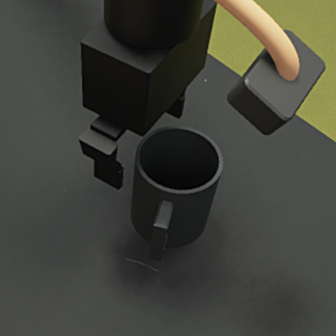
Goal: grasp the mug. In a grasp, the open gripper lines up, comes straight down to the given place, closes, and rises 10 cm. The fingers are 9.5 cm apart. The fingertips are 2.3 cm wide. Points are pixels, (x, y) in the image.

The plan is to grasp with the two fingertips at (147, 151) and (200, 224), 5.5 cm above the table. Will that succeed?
Yes
